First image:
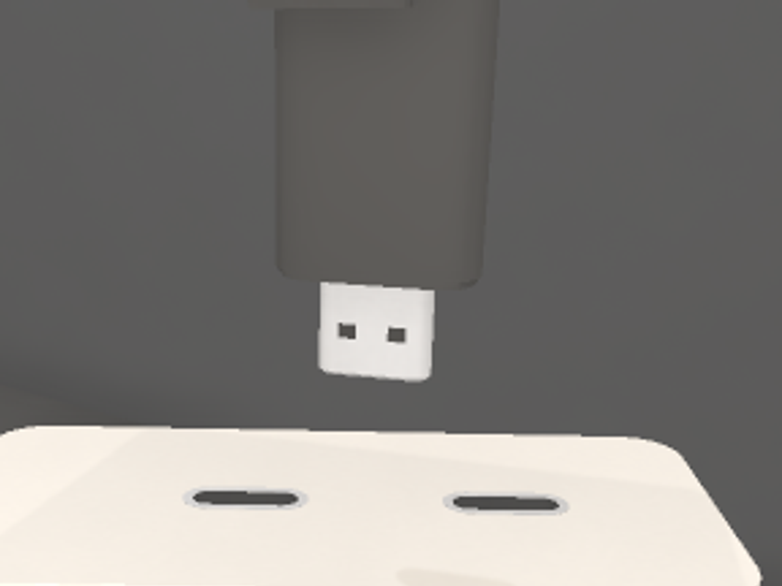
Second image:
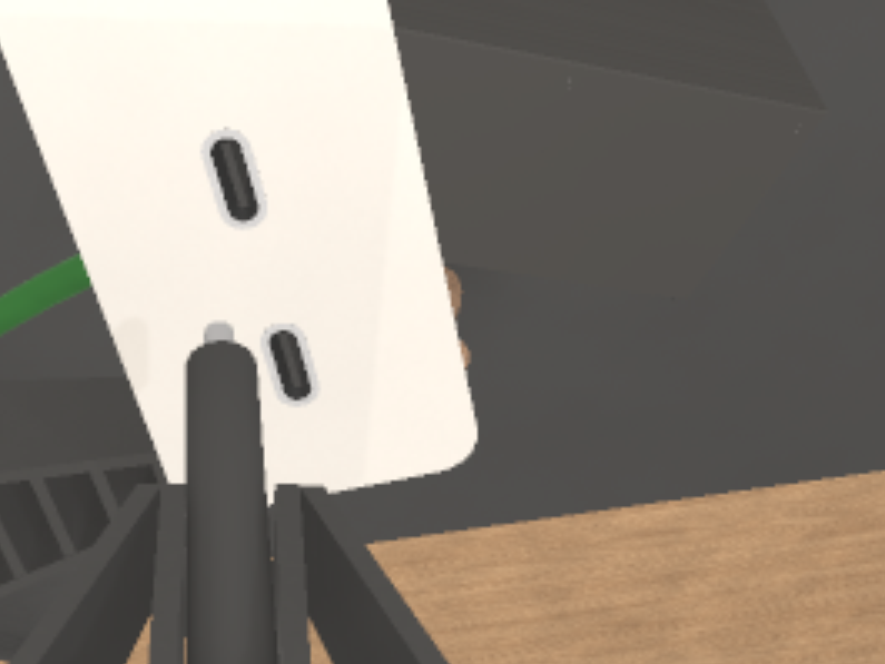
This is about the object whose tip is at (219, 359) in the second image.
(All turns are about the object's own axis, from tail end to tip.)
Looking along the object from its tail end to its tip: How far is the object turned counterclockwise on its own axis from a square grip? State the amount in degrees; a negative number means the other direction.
0
